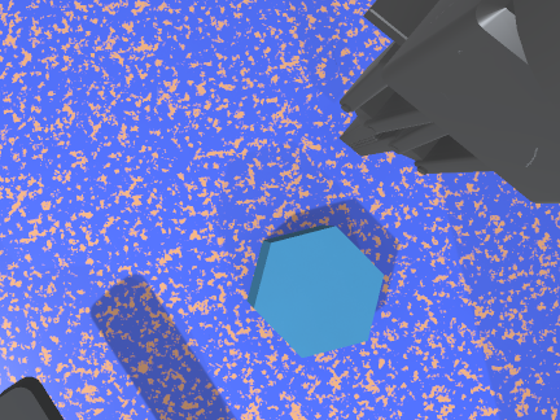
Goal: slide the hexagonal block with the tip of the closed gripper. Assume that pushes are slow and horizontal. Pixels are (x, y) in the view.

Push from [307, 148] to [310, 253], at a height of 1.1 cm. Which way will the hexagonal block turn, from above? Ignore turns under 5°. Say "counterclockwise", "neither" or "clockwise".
neither
